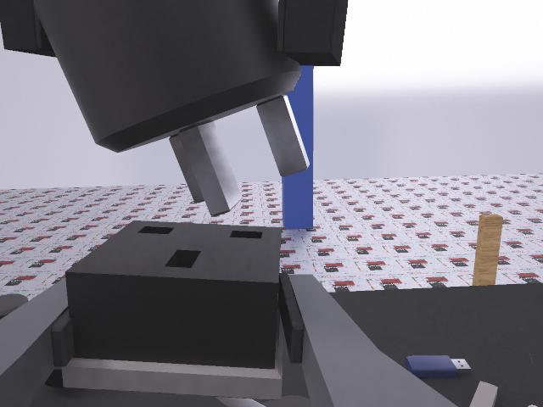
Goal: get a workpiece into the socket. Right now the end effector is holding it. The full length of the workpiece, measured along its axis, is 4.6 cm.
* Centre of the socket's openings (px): [192, 245]
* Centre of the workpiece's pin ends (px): [239, 197]
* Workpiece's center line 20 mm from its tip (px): [204, 104]
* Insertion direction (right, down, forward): [-0.04, 0.97, 0.24]
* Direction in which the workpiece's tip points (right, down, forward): [0.33, 0.92, 0.21]
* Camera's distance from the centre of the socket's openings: 9.1 cm
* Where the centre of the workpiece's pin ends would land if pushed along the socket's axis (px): [238, 250]
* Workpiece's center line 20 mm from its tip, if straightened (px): [241, 98]

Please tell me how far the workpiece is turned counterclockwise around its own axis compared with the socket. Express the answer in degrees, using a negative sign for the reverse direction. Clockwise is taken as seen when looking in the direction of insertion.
-11

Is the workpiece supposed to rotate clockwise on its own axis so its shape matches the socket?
No

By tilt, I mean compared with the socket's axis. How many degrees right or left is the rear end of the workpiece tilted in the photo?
21° left.

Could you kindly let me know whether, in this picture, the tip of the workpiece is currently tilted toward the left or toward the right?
The tip is tilted toward the right.

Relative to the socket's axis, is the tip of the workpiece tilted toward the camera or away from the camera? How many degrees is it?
4° toward

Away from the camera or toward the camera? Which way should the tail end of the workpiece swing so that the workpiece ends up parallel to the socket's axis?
Toward

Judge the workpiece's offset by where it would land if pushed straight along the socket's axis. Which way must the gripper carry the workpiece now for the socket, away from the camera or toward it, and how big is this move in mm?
Away from the camera, 3 mm.

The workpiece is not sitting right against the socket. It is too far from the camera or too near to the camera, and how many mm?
Too near to the camera, by 3 mm.

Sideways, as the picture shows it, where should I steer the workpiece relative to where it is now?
Further left

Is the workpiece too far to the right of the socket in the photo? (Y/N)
Y
